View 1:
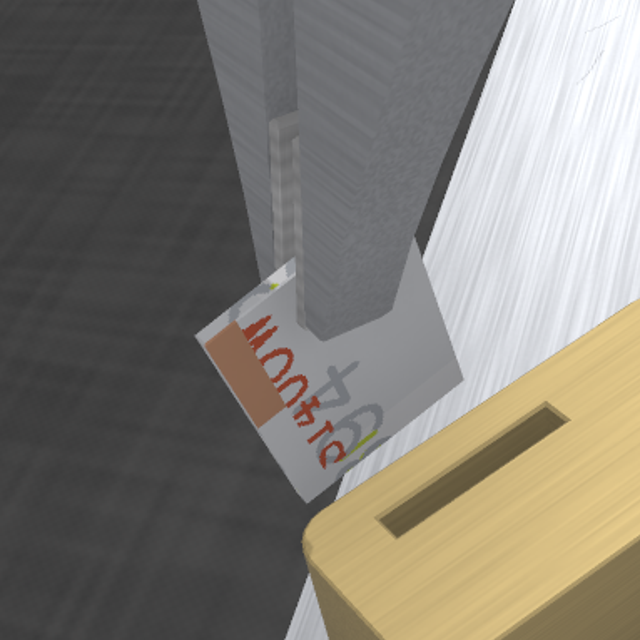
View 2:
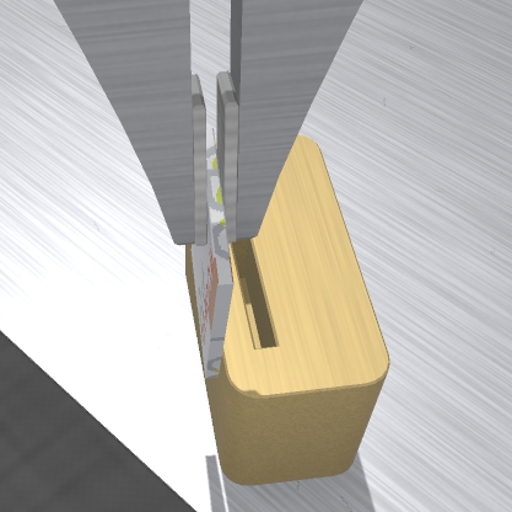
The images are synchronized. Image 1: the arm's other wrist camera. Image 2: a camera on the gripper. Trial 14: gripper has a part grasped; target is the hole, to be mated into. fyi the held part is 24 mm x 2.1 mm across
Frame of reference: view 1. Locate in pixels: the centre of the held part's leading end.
(380, 437)

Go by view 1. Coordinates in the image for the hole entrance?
(473, 468)

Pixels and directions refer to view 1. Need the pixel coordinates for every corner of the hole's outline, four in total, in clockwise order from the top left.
(378, 517), (545, 404), (566, 419), (396, 535)

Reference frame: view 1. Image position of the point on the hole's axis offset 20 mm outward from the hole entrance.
(465, 348)

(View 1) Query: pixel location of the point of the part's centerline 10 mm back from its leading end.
(357, 391)

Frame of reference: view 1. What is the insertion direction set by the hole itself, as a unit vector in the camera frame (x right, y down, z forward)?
[0.23, 0.58, 0.78]

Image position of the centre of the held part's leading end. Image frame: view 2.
(204, 312)

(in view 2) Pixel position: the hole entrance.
(252, 287)

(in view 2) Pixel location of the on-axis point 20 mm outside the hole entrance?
(261, 203)

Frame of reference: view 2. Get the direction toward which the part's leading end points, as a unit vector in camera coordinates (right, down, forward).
[0.04, 0.36, 0.93]

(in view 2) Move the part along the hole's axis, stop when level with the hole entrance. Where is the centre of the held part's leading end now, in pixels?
(203, 321)

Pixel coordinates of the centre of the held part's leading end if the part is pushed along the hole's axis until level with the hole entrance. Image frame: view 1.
(382, 450)

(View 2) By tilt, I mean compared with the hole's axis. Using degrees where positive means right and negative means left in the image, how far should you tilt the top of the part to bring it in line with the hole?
-2°

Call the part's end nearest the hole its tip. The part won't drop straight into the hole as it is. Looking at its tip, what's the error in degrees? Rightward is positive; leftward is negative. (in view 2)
-2°

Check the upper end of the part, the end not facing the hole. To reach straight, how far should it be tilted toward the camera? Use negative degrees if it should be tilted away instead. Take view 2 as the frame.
-11°

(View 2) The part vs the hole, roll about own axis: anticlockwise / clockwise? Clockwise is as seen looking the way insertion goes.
Clockwise

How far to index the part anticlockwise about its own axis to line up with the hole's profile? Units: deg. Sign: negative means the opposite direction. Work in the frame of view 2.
2

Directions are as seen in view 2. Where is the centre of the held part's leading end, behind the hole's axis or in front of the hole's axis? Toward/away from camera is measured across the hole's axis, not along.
In front

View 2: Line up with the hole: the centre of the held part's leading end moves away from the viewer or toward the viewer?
Away
